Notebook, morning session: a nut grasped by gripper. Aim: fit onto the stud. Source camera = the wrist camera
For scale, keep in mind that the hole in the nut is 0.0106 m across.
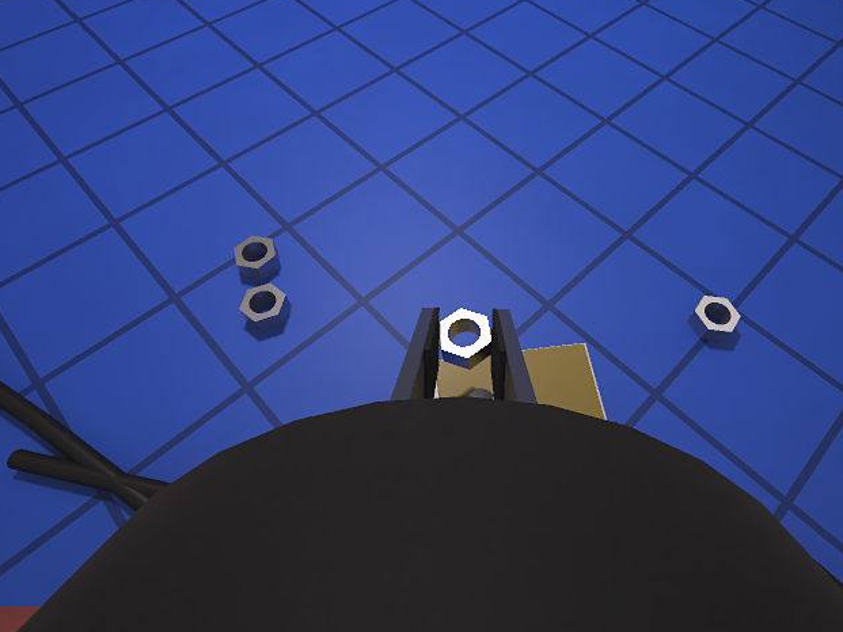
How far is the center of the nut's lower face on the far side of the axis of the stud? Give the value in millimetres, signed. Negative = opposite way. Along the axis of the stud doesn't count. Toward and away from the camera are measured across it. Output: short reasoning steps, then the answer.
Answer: Lower end at (466, 345), stud at (481, 401)
Gap along the axis ≈ 7.8 mm
Pushed straight on, it lands at (465, 355)
Its miss has a component of 45.2 px farther from the camera
Scale that way ≈ 2.78 px/mm
Offset = 45.2 / 2.78 = 16.3 mm
Answer: 16.3
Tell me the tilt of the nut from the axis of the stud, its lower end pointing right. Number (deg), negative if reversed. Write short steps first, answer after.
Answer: Lower end at (466, 345)
10 mm back along its center line: (463, 329)
If it were straight, that would be at (466, 331)
The difference has a component of 2.9 px left
At about 3.19 px/mm, that's 2.9 / 3.19 = 0.9 mm
Its tail end leans asin(0.9 / 10) = 5° that way, so its lower end points right
Answer: 5
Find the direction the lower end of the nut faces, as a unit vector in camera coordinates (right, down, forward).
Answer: [0.06, 0.56, 0.83]
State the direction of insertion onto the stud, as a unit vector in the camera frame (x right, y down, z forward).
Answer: [-0.03, 0.51, 0.86]
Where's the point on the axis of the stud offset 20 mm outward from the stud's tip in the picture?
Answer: (483, 377)
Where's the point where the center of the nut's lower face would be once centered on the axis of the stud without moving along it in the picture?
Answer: (482, 393)
